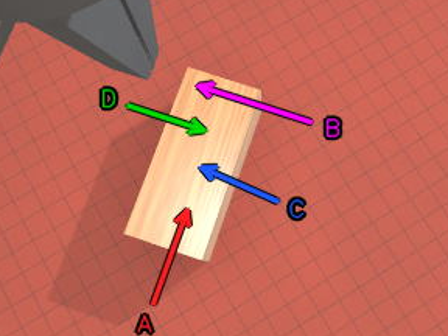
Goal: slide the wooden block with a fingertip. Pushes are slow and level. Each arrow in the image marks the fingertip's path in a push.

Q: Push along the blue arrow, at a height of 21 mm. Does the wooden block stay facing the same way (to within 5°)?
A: Yes.
